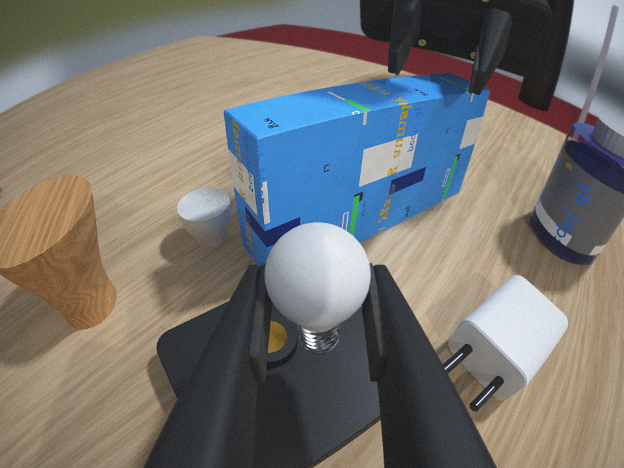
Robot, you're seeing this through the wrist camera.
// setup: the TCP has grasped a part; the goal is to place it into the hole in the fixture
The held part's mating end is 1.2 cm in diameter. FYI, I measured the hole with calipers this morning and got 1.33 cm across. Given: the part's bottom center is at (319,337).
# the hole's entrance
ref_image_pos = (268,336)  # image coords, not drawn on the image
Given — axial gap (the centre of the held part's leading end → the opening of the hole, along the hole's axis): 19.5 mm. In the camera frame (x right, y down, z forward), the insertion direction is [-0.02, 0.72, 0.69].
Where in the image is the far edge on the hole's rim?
(268,320)

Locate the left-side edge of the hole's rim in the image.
(250,337)

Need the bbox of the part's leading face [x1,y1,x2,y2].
[299, 321, 338, 354]

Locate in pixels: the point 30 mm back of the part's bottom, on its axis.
(317,264)

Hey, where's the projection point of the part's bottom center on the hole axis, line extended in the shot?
(263,306)

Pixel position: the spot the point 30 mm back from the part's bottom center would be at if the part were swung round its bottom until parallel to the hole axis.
(324,271)

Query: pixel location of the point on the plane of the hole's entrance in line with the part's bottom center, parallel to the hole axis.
(316,364)

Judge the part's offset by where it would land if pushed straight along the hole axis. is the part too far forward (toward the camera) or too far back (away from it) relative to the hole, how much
too far forward, 12.0 mm

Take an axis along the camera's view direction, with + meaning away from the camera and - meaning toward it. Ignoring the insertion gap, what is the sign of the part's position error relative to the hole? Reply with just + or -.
-

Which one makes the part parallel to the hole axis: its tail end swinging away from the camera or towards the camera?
Towards
